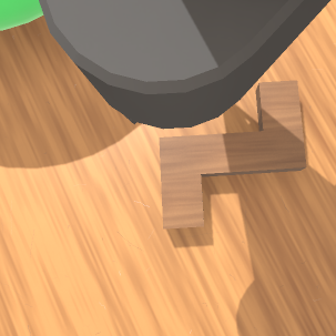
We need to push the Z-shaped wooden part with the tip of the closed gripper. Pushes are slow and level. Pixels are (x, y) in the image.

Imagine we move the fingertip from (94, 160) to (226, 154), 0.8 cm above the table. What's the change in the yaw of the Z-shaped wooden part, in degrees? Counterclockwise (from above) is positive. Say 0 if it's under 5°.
0
